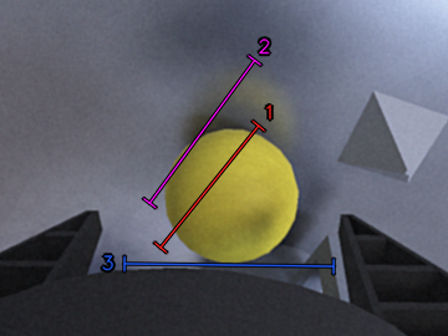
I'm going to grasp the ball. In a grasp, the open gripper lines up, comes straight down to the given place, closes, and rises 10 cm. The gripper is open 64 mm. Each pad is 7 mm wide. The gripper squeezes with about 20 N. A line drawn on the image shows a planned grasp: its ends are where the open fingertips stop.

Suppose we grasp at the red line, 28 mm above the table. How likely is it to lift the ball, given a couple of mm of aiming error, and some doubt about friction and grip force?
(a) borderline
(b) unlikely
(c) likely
c
